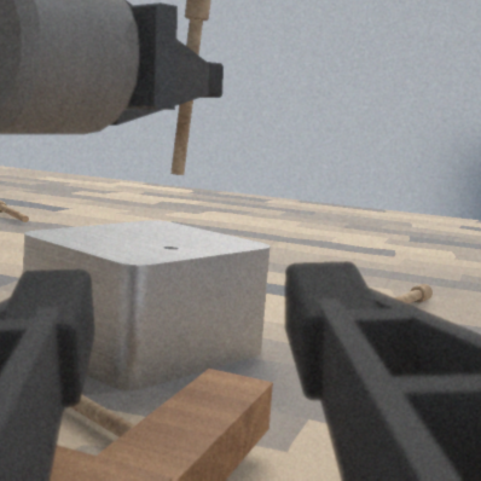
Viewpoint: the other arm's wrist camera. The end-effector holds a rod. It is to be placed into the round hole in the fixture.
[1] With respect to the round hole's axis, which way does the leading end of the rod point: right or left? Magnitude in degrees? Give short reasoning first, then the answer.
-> Leading end at (177, 174)
50 mm back along its center line: (197, 6)
If it were straight, that would be at (188, 6)
The difference has a component of 9.2 px right
At about 3.39 px/mm, that's 9.2 / 3.39 = 2.7 mm
Its top leans asin(2.7 / 50) = 3° that way, so its leading end points left
Answer: Left, 3°
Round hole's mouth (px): (170, 248)
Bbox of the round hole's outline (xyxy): [163, 246, 178, 249]
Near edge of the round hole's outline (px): (170, 249)
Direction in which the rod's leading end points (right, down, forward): [-0.12, 0.98, 0.16]
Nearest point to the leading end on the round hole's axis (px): (175, 174)
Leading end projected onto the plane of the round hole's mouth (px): (172, 248)
